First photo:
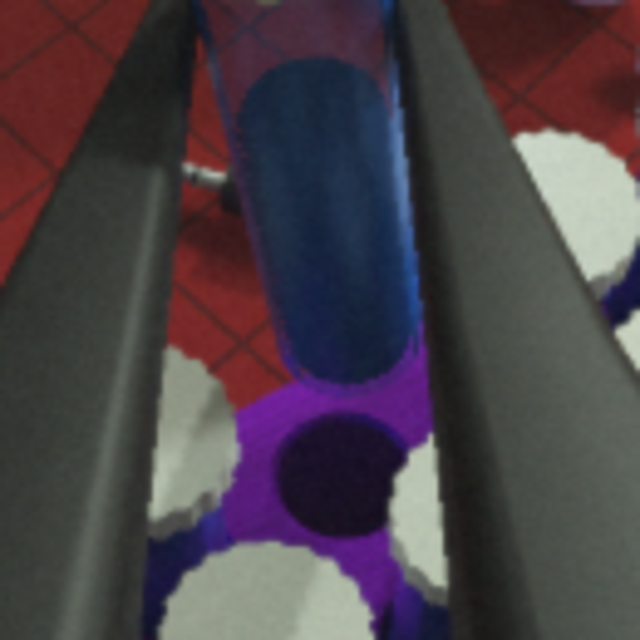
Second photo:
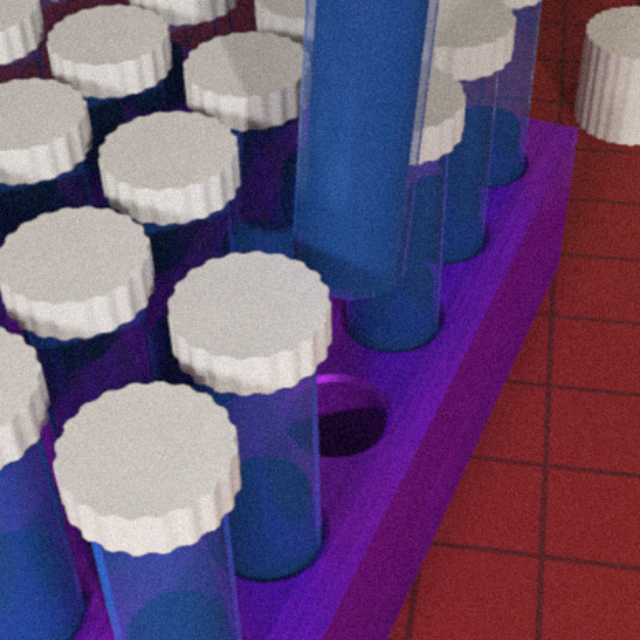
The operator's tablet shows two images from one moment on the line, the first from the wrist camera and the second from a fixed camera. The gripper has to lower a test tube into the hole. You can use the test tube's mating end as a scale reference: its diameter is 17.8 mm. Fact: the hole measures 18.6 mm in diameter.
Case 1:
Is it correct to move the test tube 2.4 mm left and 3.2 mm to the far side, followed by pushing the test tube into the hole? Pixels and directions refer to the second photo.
Not yet. Tilt the test tube's tail end 4.6° left and 3.5° to the near side, pivoting on its lower end. Then make that move, and push it straight in.

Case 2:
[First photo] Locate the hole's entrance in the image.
[343, 476]

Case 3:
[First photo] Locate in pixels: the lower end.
[349, 336]

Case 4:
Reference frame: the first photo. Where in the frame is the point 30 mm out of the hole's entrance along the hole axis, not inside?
[349, 388]

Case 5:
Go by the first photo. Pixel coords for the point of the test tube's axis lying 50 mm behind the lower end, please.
[311, 114]

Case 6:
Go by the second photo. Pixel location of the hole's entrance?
[335, 414]

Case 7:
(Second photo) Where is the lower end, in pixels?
[347, 267]

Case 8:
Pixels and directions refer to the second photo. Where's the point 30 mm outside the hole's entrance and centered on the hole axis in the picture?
[333, 287]

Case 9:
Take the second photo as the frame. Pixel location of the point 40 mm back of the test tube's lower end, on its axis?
[369, 30]

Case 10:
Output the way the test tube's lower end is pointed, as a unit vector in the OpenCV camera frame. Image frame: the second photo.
[-0.05, 0.77, 0.63]

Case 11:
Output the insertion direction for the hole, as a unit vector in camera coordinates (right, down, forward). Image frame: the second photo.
[0.03, 0.73, 0.68]

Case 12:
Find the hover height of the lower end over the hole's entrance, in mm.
36.7 mm

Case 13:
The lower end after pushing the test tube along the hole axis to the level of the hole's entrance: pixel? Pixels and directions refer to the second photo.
[348, 427]

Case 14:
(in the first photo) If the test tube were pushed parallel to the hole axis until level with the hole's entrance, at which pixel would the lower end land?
[342, 450]
